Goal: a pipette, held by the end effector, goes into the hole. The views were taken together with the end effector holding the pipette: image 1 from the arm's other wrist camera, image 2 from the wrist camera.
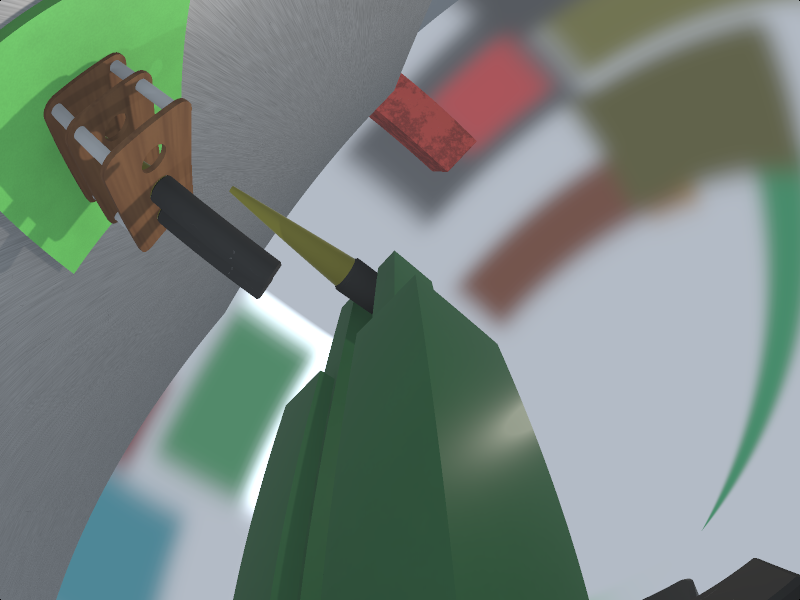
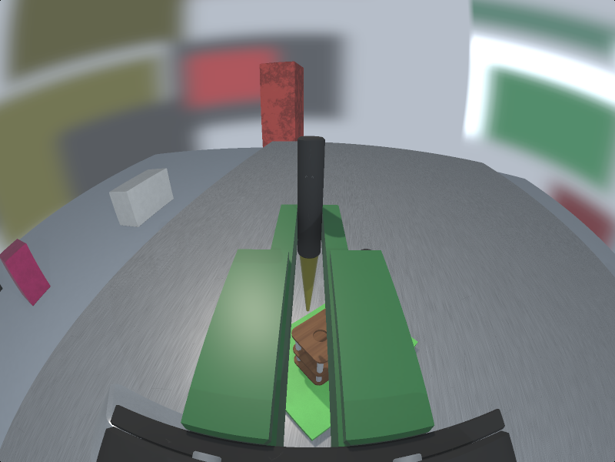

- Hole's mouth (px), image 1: (154, 158)
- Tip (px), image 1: (231, 188)
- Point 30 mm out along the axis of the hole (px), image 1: (210, 204)
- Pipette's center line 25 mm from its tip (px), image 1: (292, 233)
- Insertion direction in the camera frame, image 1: [-0.75, -0.57, -0.34]
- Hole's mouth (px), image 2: (320, 335)
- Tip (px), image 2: (307, 310)
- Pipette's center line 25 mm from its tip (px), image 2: (308, 282)
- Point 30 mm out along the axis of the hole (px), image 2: (322, 312)
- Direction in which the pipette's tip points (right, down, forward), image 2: [-0.01, 0.88, 0.47]
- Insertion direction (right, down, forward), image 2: [0.00, 0.85, 0.53]
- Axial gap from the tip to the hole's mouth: 35 mm
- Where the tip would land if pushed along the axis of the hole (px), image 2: (307, 337)
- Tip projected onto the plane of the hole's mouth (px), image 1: (161, 134)
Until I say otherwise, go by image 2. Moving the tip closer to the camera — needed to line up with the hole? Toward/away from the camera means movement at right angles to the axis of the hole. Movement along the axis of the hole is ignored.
No
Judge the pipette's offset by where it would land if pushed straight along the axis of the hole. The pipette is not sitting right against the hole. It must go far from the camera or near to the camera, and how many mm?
Far from the camera, by 2 mm.
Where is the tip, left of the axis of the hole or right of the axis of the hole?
Left
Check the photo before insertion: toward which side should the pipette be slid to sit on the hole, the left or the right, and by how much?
The right, 10 mm
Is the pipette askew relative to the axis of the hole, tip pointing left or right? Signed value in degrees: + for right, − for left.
0
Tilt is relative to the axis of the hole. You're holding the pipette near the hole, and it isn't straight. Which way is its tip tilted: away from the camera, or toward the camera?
toward
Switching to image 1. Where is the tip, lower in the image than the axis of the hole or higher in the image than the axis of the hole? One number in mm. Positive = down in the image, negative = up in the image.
-8
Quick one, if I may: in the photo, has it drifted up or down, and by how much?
Up, 8 mm
